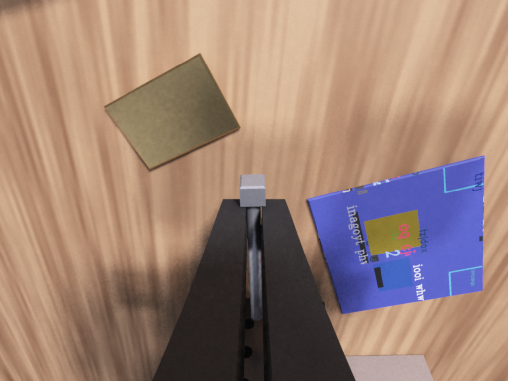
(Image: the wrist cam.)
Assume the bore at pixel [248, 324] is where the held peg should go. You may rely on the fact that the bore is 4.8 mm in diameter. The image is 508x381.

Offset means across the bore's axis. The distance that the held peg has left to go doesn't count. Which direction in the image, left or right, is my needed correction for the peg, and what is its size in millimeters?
Left, 3.4 mm

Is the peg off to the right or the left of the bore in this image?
The right

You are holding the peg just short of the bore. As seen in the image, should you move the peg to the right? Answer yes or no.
No

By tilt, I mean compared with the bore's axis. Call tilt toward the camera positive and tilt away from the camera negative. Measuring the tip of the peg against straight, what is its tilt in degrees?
-2°

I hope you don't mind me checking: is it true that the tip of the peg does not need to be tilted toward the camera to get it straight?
No

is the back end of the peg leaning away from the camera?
no

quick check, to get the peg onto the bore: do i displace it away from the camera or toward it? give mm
away from the camera, 5.4 mm

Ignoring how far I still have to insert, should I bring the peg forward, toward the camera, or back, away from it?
I should bring it back.
